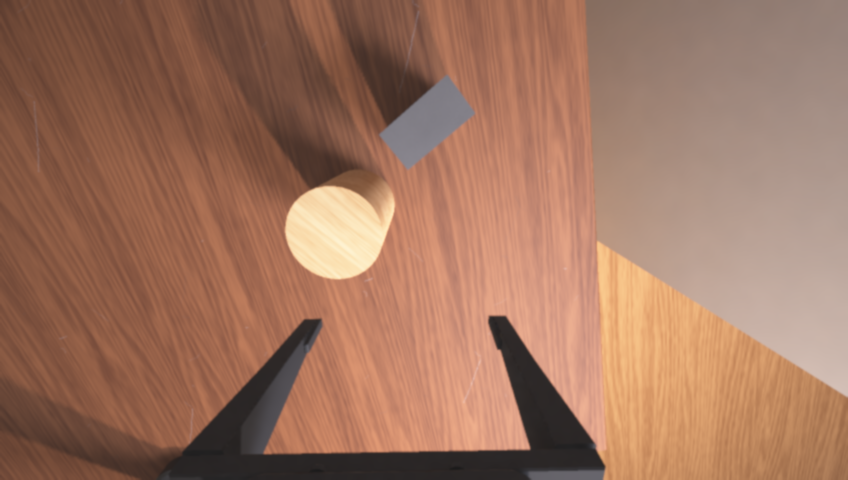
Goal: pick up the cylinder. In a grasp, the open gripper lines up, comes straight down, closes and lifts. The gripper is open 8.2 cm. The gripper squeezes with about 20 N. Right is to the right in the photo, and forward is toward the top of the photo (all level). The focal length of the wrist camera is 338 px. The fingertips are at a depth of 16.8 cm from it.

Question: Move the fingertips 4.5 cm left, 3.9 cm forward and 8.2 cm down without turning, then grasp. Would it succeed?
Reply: Yes

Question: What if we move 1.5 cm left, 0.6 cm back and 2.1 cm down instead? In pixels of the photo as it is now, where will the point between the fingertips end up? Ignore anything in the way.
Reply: (379, 309)

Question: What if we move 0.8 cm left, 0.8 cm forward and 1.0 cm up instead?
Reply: (386, 316)
